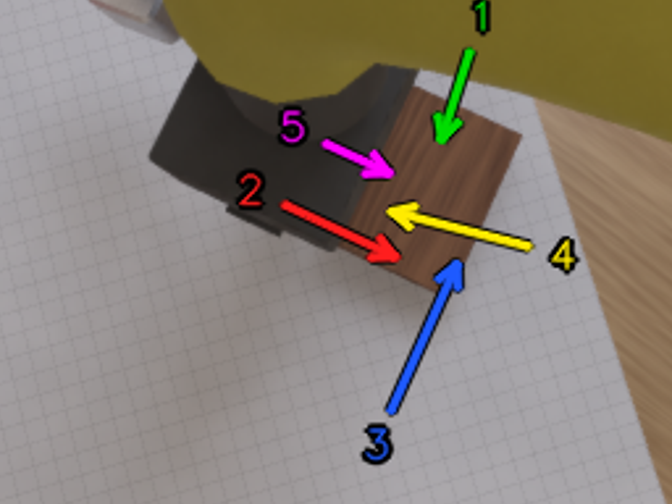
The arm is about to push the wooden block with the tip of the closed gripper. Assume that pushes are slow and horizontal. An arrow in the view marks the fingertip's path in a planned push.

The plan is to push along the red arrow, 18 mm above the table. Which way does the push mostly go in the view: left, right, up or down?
right

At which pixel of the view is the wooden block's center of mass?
(424, 191)

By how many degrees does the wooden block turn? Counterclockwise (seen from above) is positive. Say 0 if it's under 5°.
34
